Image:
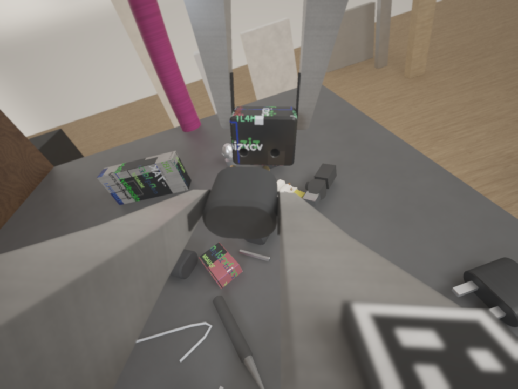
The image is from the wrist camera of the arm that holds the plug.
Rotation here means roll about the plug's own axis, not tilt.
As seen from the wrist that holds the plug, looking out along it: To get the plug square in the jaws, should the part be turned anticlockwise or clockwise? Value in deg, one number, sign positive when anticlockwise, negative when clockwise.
0.0
